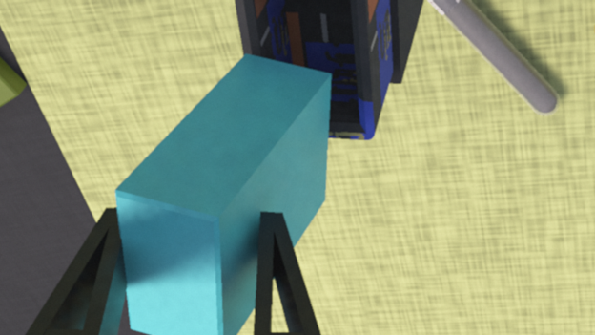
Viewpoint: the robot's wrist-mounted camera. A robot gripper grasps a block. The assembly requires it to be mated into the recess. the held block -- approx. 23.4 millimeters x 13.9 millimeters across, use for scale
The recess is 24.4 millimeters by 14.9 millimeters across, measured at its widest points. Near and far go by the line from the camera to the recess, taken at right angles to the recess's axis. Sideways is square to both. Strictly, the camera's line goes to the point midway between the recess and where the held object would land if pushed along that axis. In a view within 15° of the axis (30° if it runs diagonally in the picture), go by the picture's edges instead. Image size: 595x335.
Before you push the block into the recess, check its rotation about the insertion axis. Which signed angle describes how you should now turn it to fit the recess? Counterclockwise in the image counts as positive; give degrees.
+6°

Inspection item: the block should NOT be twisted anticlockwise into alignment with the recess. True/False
False

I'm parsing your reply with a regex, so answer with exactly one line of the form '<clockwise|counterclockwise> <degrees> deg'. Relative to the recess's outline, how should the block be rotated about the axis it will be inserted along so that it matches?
counterclockwise 6 deg

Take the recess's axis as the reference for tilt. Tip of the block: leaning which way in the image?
Right

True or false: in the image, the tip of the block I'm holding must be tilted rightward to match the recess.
False

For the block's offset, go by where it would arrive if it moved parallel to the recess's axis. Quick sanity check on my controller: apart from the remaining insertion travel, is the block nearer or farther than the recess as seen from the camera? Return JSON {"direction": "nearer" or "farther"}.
{"direction": "farther"}

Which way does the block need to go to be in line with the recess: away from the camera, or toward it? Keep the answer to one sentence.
It needs to go toward the camera.

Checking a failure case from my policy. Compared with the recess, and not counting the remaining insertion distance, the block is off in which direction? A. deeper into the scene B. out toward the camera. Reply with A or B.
A
